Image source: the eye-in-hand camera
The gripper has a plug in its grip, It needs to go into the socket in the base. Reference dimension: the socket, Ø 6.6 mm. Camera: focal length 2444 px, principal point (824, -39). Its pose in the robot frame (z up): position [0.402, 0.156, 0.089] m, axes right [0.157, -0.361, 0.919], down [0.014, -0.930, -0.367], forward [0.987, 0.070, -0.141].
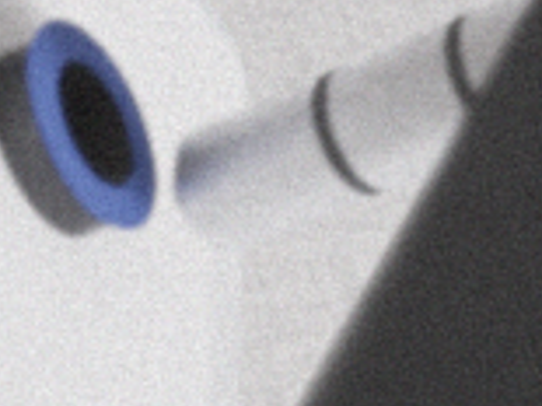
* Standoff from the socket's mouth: 1.7 mm
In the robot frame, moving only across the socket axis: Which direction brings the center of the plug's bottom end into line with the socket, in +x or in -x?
-x
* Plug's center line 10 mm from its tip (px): (368, 126)
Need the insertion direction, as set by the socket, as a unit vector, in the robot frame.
[0.00, 0.00, -1.00]
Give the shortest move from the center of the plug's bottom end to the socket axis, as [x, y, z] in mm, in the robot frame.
[-4.5, 4.7, 0.0]
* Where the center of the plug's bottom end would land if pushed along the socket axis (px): (169, 209)
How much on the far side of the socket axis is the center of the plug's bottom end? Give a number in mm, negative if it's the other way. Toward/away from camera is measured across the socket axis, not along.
4.0
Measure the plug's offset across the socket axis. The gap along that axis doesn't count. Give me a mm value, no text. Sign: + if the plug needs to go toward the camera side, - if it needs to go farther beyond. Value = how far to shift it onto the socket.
4.0
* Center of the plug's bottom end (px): (200, 196)
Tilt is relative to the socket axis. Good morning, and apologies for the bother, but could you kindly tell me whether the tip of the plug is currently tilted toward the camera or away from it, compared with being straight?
Away
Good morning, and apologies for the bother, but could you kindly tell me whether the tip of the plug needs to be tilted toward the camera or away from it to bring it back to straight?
Toward
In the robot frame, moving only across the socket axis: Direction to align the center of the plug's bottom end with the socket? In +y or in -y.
+y
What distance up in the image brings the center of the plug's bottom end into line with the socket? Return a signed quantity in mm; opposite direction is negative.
5.2
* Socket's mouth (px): (95, 124)
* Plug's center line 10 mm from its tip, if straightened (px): (382, 123)
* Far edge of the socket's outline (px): (123, 114)
